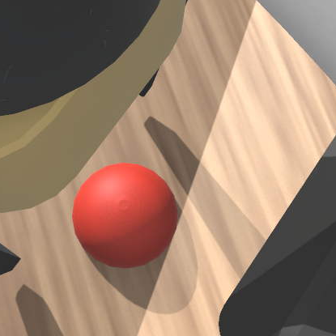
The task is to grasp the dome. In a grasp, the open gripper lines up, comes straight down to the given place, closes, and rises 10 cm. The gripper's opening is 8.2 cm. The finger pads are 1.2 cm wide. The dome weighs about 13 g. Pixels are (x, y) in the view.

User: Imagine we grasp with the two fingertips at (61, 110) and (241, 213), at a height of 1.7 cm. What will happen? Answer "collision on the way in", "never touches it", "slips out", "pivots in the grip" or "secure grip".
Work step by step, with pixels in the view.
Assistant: Way in: clear.
Between the pads: nothing. They close 0.1 cm to the side of it.
Answer: never touches it
